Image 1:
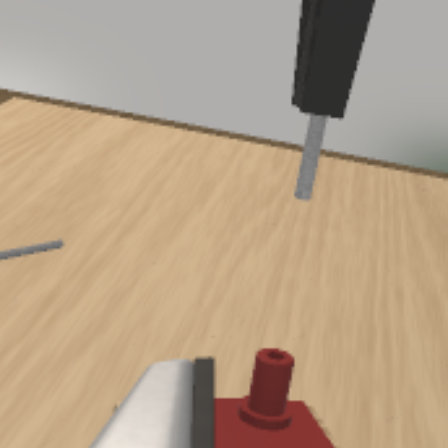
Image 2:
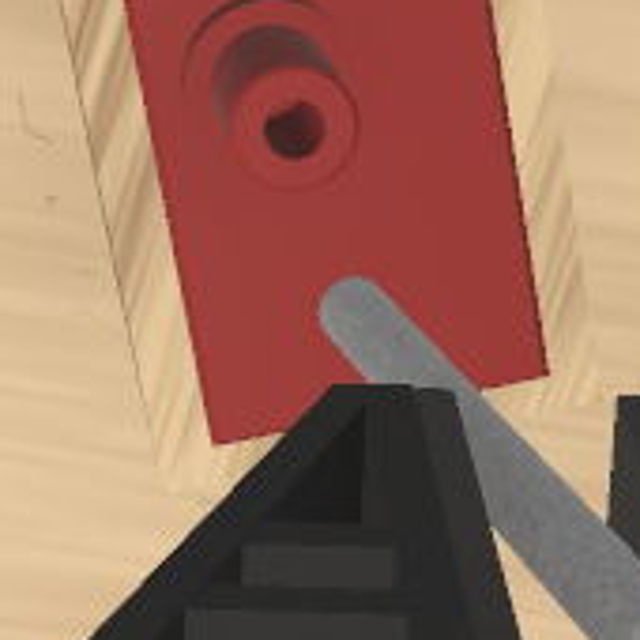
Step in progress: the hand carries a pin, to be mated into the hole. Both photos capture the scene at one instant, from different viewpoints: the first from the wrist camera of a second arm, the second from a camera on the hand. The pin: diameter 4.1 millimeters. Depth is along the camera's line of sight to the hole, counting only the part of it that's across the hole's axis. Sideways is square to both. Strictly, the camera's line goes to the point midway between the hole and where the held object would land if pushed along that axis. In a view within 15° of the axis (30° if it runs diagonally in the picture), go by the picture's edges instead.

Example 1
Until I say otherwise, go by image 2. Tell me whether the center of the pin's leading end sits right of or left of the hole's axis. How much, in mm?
2.1 mm left

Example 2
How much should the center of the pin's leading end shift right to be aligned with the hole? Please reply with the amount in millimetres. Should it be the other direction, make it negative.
+2.1

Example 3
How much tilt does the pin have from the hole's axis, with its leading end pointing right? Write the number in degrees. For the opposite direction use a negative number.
-7

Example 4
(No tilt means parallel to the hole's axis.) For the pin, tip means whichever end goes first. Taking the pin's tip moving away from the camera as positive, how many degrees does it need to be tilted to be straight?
4°

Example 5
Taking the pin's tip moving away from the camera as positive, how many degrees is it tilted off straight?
-4°
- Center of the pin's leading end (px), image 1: (302, 196)
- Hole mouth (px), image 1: (275, 355)
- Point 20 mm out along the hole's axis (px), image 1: (289, 280)
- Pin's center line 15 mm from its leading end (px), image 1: (314, 139)
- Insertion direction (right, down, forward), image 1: [-0.16, 0.96, 0.24]
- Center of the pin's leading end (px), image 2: (352, 309)
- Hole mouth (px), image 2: (294, 129)
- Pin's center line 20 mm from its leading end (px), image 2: (465, 434)
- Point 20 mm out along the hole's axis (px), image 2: (335, 205)
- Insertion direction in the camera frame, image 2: [-0.08, -0.27, 0.96]
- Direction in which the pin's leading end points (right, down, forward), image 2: [-0.22, -0.28, 0.94]
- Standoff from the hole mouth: 40.9 mm
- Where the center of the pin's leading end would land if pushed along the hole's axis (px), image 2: (265, 134)
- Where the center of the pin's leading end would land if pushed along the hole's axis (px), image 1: (273, 351)

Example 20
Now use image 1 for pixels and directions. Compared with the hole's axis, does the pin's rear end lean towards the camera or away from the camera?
Towards

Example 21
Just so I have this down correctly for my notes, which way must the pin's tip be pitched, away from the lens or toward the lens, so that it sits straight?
Toward
